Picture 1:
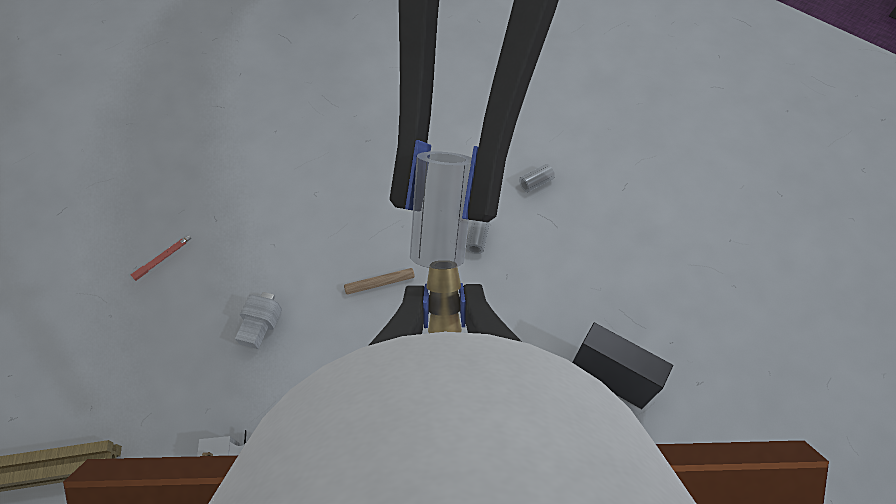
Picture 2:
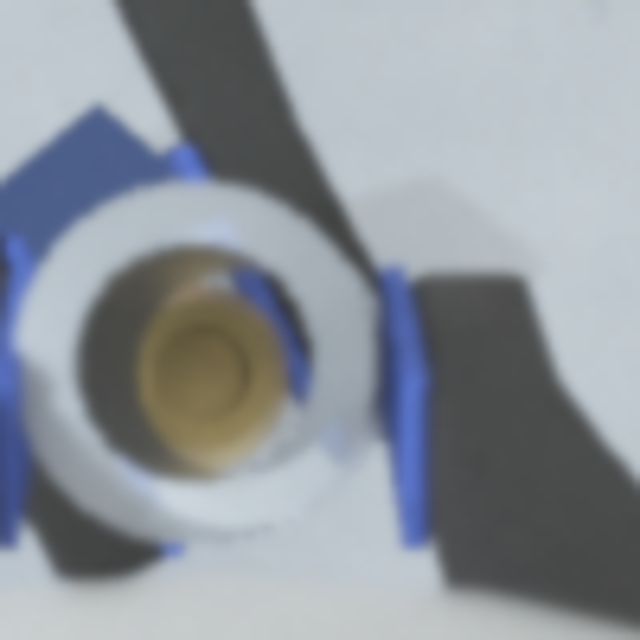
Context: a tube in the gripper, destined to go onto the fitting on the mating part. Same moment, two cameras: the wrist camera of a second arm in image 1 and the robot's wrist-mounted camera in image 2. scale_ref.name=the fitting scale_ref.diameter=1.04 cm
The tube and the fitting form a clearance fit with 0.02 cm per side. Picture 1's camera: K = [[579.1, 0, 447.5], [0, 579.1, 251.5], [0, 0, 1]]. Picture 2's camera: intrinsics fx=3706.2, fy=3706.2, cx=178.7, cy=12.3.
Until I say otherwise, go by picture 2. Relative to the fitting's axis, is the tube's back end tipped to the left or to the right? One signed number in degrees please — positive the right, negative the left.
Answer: -7.1

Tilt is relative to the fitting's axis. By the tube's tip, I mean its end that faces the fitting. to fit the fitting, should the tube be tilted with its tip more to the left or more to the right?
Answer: left

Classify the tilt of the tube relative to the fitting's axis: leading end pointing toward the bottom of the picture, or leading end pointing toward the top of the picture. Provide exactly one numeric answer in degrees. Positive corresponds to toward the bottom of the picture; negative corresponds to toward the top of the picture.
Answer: -0.1
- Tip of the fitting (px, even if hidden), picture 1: (443, 264)
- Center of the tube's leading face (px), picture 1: (436, 258)
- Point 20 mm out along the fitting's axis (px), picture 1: (441, 198)
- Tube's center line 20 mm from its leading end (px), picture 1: (442, 193)
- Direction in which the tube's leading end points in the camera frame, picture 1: [-0.09, 0.93, 0.37]
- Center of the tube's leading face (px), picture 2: (240, 372)
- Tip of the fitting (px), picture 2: (200, 375)
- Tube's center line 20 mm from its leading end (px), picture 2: (211, 366)
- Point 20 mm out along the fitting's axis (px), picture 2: (218, 368)
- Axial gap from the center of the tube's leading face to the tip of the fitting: 0.0017 m
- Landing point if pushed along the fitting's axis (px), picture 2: (238, 373)
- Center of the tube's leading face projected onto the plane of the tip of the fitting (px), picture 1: (437, 263)

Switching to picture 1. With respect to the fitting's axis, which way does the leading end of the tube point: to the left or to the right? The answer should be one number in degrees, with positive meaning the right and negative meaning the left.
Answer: -6.3

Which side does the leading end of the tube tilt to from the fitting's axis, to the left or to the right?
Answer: Left

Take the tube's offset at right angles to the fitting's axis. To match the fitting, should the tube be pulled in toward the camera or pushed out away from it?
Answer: Pulled in
